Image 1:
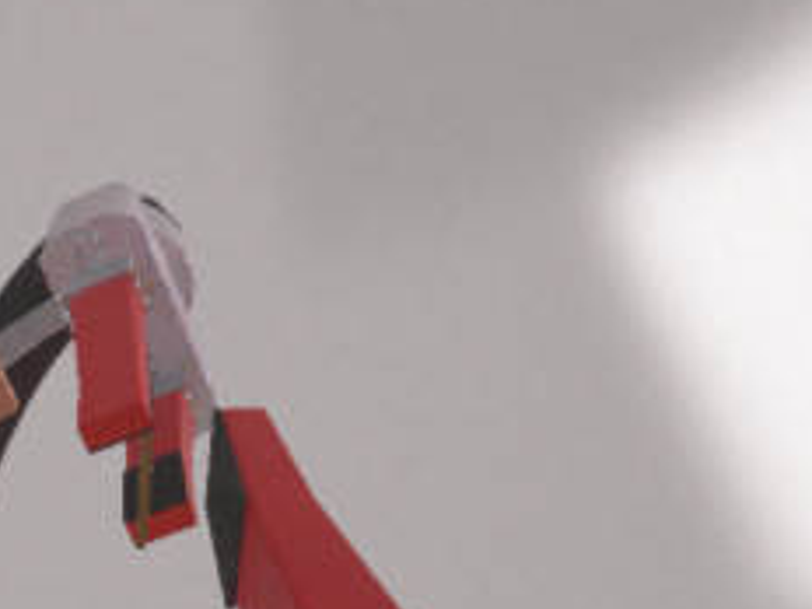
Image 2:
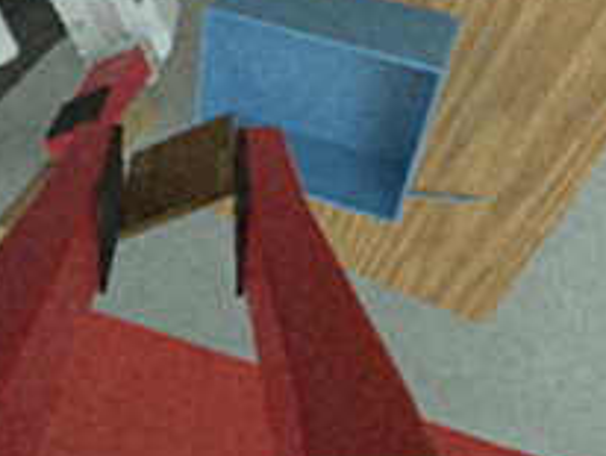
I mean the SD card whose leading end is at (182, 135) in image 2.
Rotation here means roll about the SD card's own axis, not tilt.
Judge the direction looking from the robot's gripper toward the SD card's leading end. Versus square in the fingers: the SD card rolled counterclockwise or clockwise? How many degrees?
26.5° counterclockwise
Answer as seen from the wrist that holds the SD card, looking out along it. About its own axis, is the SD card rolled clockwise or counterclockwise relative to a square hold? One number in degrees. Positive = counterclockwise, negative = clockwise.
26.5
